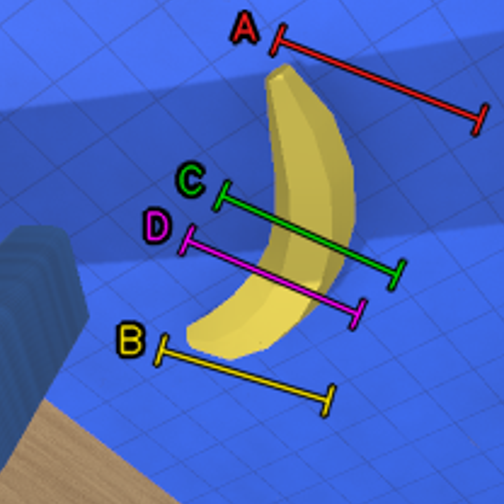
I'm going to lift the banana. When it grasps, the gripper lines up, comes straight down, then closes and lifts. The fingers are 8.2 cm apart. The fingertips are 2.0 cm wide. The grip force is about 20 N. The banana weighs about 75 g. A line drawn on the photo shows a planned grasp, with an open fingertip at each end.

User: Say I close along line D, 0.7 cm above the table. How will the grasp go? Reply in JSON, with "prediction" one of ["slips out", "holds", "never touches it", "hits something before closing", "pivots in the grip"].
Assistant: {"prediction": "holds"}
